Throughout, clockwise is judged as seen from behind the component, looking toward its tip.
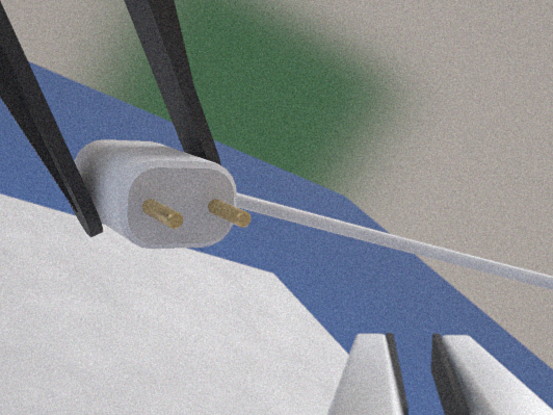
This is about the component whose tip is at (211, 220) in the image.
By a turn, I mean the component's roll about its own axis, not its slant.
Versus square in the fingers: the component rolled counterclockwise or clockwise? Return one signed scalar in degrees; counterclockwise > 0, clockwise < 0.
25.5
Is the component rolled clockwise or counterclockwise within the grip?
Counterclockwise
